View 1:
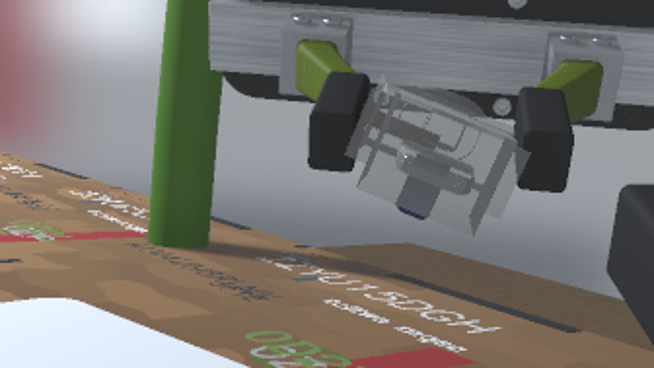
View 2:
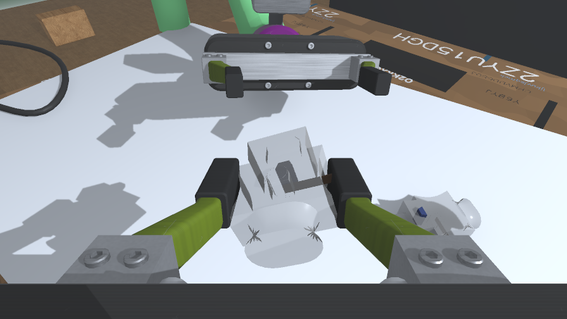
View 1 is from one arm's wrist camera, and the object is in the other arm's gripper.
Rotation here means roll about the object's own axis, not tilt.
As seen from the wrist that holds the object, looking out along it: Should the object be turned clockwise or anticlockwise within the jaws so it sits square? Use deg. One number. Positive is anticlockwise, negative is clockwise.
-18
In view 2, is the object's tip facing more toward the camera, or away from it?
Away
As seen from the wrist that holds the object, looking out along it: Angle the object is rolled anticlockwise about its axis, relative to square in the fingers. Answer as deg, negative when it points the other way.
18
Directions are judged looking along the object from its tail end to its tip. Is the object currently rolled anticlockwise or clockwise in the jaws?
Anticlockwise
